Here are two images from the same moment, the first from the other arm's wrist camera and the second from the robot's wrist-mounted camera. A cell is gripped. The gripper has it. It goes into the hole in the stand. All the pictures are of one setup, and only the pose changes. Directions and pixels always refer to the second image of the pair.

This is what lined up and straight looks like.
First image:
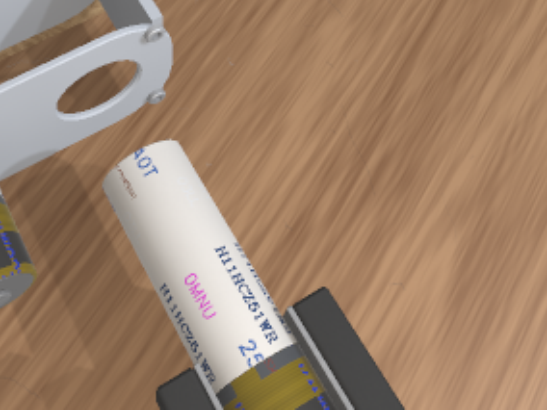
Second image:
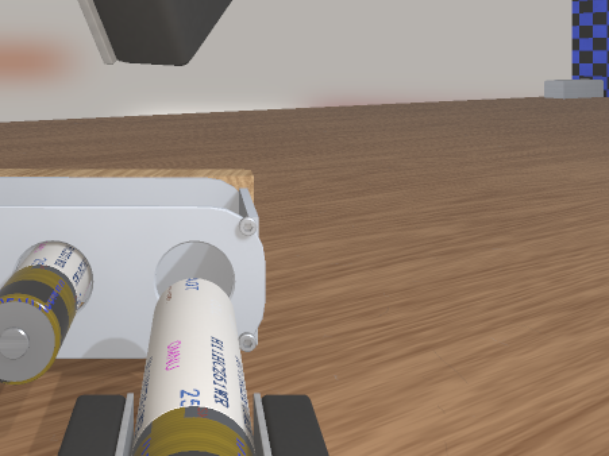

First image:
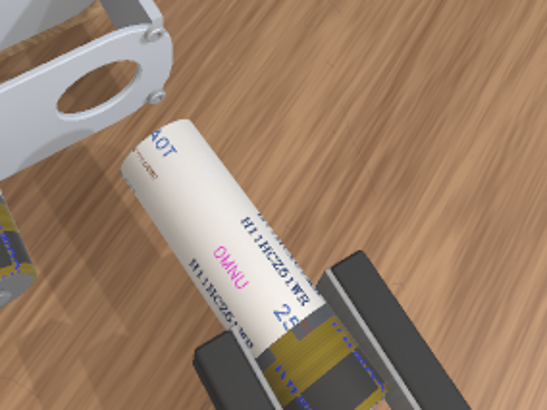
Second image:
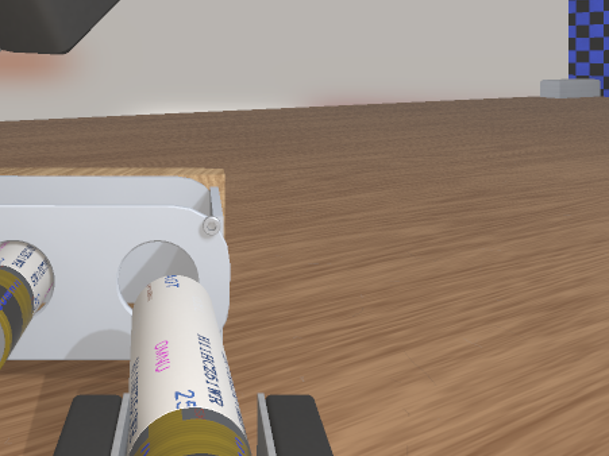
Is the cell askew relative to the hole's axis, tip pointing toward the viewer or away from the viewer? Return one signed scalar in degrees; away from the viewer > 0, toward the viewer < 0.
-1

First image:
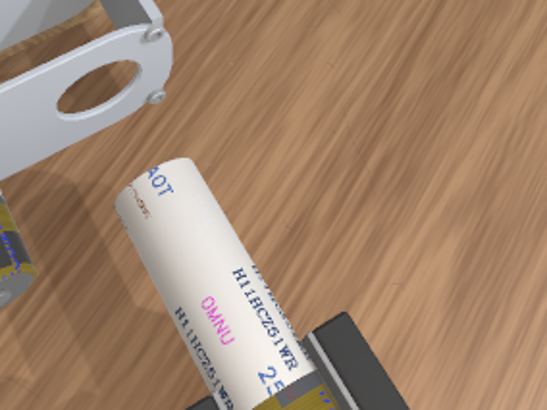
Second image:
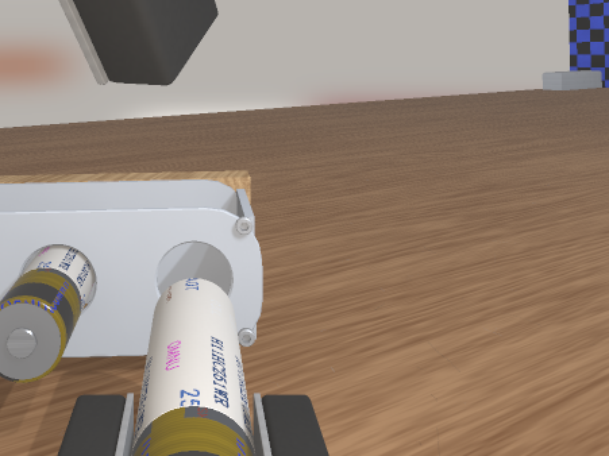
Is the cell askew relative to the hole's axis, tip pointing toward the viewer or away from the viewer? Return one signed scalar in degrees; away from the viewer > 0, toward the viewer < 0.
0
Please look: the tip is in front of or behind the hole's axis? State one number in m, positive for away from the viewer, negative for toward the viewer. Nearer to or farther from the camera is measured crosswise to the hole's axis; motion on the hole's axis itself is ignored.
-0.0022

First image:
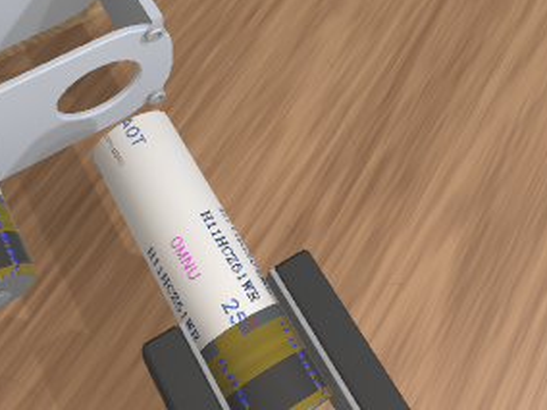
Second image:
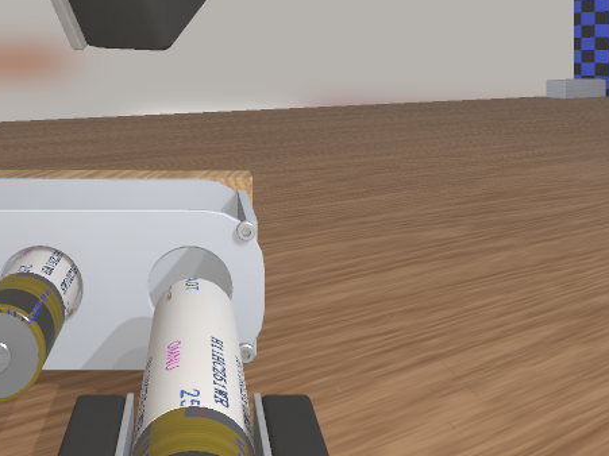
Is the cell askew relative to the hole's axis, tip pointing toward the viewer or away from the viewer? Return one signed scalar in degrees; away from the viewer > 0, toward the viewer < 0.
0
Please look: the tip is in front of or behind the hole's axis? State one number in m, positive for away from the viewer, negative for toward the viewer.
+0.0014

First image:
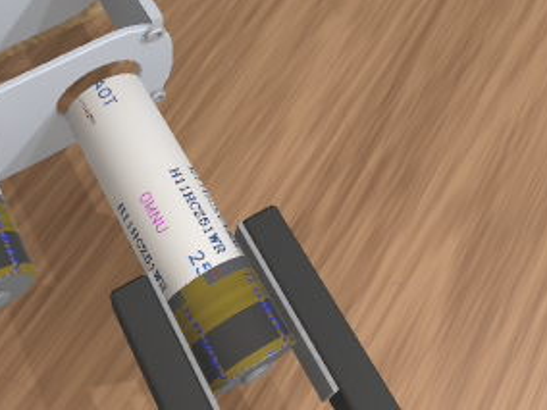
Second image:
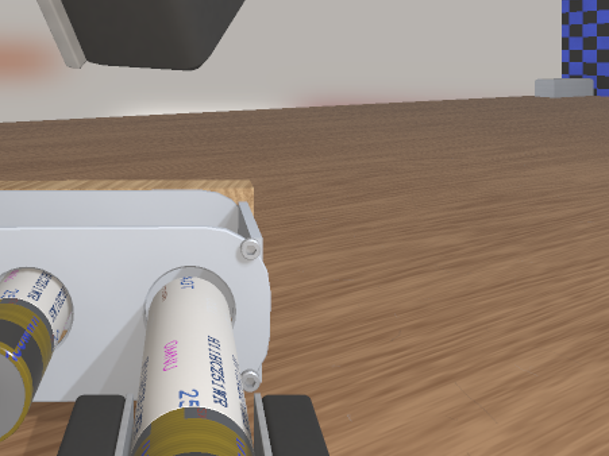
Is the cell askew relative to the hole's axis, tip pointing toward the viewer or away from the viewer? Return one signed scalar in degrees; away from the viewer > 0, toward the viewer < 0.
0
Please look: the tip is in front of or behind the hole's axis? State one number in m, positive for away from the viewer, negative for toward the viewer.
0.0000

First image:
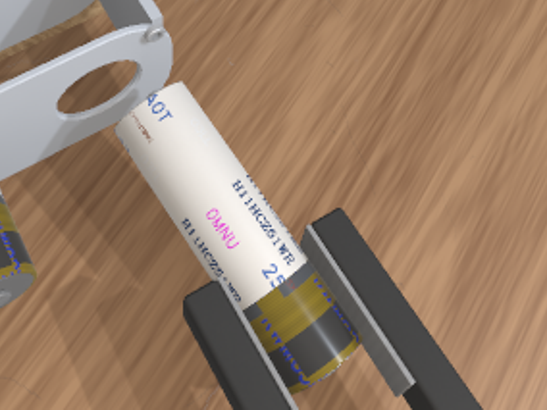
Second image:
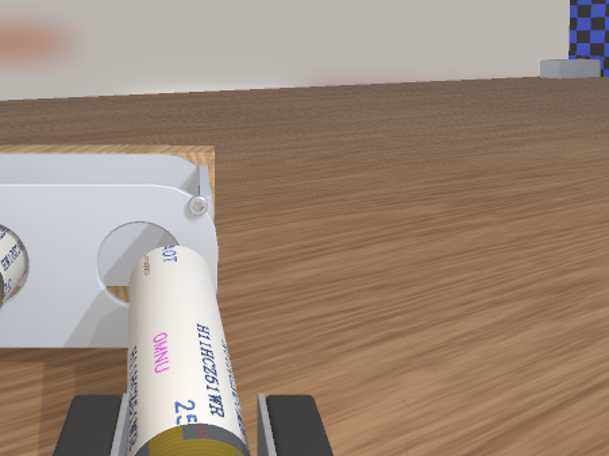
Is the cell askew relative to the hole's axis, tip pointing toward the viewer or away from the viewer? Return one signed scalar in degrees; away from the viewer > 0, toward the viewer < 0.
-10
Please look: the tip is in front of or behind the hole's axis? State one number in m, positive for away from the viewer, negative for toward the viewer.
-0.0015
